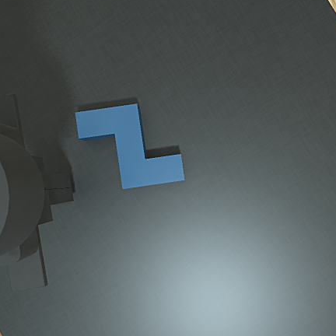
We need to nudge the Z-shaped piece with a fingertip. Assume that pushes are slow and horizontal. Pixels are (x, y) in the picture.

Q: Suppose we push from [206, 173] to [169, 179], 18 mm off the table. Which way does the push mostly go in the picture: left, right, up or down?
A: left

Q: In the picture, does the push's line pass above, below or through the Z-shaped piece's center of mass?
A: Below it

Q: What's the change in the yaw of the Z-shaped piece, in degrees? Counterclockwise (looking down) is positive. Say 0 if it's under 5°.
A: -9
